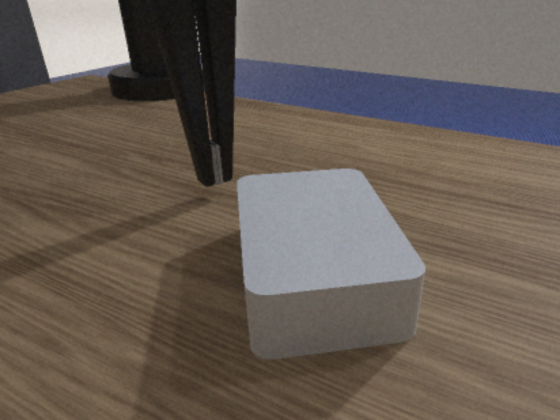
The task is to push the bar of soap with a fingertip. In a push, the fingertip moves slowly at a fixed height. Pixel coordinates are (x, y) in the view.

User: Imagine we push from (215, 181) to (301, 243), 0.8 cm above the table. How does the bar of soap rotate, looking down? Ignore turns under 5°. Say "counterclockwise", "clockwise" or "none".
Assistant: none
